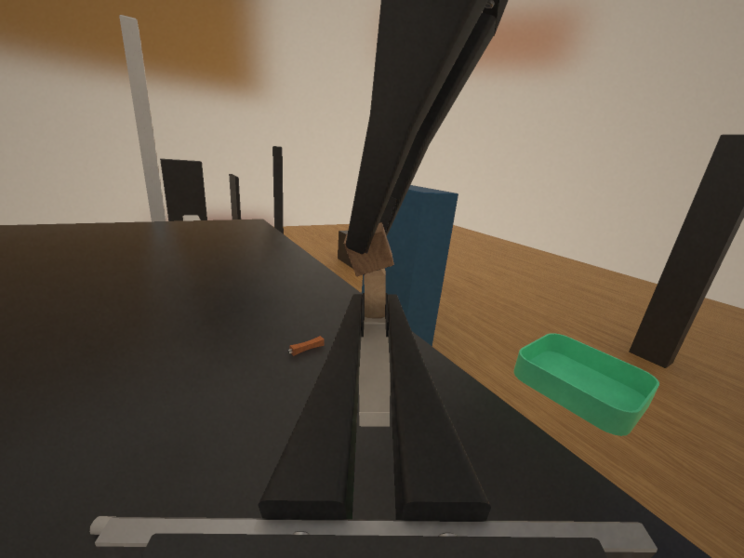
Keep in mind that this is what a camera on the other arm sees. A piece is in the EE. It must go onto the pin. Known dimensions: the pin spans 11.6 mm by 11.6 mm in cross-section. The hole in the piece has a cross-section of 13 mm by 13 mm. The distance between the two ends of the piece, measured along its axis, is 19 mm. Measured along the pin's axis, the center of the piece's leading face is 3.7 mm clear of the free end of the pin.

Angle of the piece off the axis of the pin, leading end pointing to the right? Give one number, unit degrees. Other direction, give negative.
18.3

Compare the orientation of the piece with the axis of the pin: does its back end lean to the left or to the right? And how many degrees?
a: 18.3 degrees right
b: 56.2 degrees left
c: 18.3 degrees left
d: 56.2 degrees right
c

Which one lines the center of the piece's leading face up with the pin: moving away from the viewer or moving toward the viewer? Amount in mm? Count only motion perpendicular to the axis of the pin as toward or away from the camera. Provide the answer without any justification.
Away, 4 mm

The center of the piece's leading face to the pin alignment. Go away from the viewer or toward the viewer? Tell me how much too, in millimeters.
Away, 4 mm

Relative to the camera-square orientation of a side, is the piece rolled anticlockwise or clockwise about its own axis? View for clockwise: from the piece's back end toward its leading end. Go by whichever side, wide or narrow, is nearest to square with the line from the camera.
Clockwise

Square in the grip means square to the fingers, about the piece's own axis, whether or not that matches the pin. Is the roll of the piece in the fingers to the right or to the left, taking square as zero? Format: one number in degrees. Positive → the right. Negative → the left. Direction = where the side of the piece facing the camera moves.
14.6
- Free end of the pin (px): (374, 268)
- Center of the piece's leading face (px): (374, 264)
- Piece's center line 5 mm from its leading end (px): (371, 256)
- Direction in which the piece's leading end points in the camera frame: [0.31, 0.89, 0.34]
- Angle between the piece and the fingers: 36.6 degrees
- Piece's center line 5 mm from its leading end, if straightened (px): (374, 255)
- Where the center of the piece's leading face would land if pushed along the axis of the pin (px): (374, 271)
